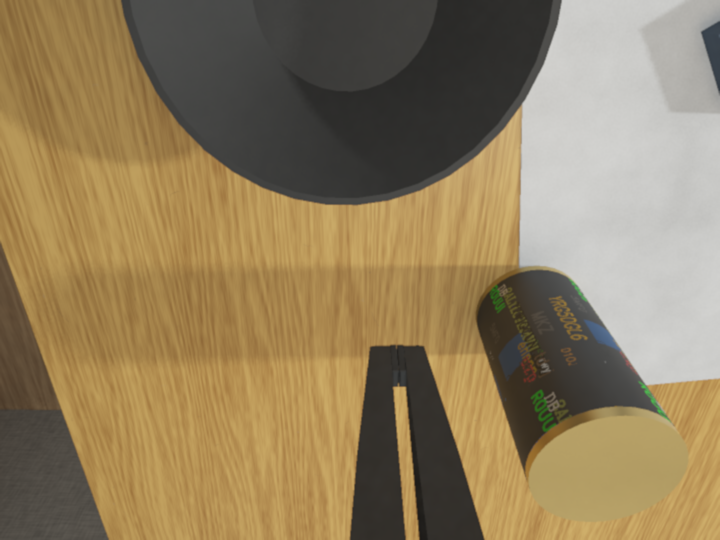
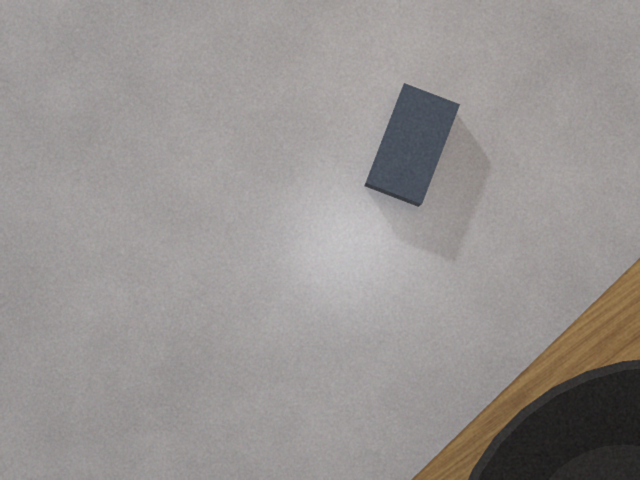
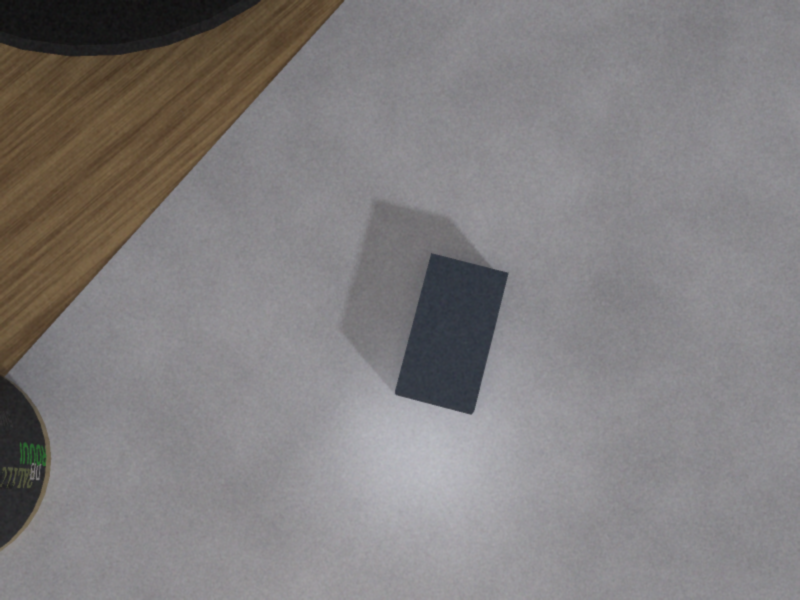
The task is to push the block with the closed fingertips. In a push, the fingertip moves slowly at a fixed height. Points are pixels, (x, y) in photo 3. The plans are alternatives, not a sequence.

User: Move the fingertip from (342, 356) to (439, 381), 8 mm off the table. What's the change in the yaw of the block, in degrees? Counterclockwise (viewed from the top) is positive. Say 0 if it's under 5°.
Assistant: 39

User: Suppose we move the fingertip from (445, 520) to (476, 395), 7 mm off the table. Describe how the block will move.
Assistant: It slides, and turns counterclockwise by about 10° (seen from above).

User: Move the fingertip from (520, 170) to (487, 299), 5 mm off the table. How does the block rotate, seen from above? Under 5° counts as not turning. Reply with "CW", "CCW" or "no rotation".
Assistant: CW

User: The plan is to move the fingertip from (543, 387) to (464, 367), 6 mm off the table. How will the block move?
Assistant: It slides, and turns clockwise by about 30° (seen from above).

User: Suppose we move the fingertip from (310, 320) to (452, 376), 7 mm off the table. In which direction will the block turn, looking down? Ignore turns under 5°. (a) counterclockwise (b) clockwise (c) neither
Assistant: a

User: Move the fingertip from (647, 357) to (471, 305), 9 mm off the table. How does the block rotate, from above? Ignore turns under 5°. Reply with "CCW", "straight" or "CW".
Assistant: CCW
